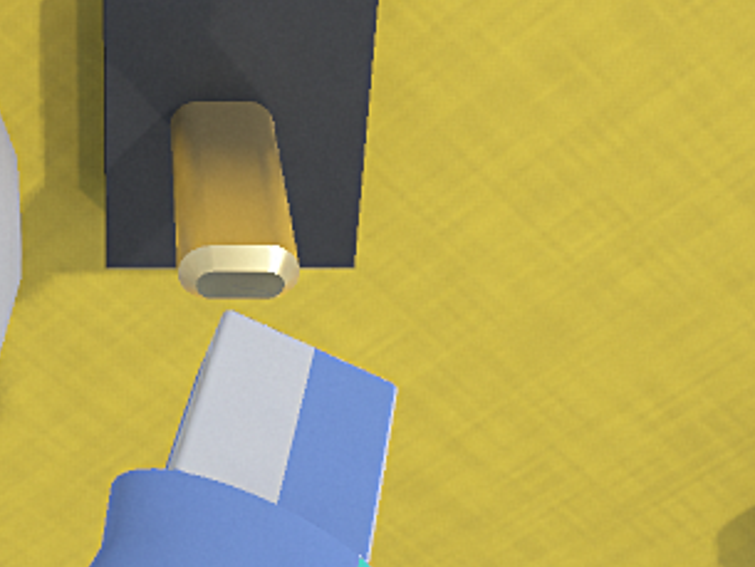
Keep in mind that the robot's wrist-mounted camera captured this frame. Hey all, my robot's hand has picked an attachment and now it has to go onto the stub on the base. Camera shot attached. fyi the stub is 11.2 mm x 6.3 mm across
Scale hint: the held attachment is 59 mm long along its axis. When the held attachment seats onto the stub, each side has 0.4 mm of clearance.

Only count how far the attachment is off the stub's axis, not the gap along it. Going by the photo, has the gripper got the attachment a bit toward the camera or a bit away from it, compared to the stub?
A bit away from the camera, 4.1 mm.

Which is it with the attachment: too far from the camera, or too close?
Too far from the camera, 4.1 mm.

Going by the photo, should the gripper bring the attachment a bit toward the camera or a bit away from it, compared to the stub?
A bit toward the camera, 4.1 mm.

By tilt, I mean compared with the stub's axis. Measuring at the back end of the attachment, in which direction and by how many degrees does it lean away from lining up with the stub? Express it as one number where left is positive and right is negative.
+19°

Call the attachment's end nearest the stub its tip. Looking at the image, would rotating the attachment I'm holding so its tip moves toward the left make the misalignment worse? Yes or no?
No

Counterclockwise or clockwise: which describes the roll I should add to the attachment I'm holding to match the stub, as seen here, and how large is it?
Counterclockwise, 15°.

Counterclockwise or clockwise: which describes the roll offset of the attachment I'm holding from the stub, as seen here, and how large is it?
Clockwise, 15°.

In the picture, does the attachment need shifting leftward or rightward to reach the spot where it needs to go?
It needs shifting leftward.

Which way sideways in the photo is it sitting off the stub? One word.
right
